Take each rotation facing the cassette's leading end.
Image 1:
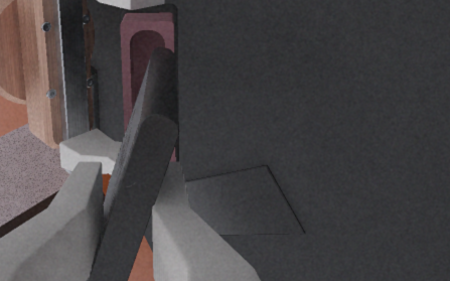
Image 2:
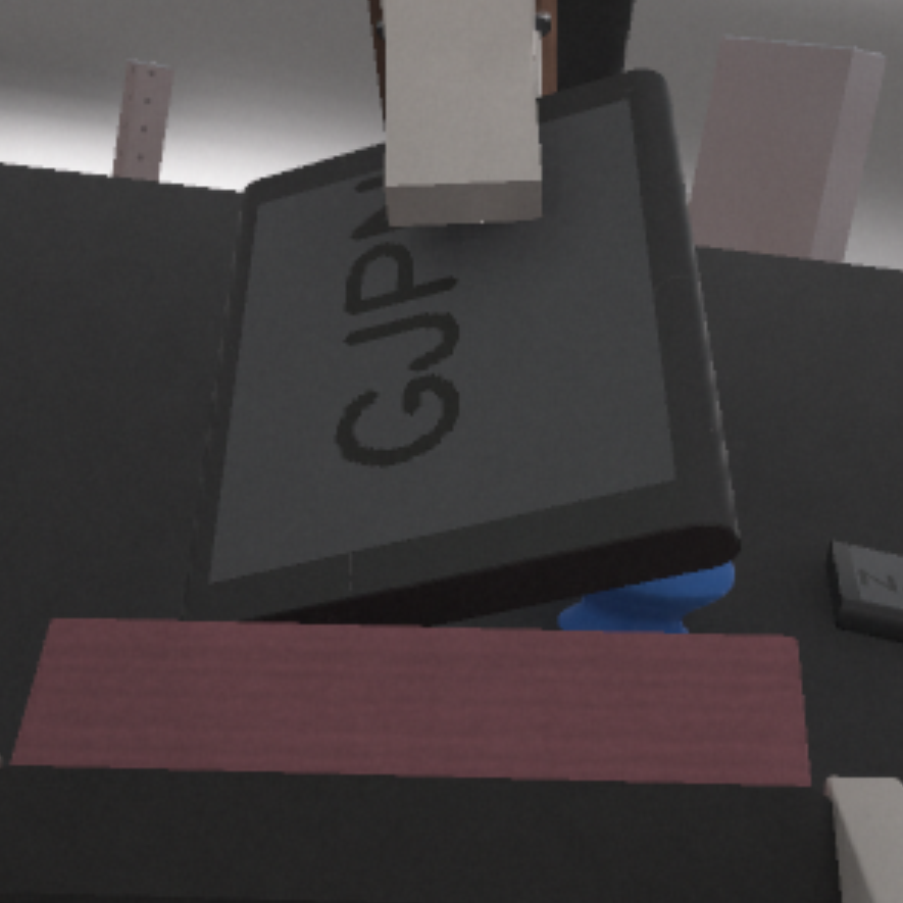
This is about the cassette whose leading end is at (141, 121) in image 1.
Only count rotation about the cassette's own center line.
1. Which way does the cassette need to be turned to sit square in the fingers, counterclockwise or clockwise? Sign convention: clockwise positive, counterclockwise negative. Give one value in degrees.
18.9
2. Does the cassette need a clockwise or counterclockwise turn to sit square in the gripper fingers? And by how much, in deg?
Clockwise, 18.9°
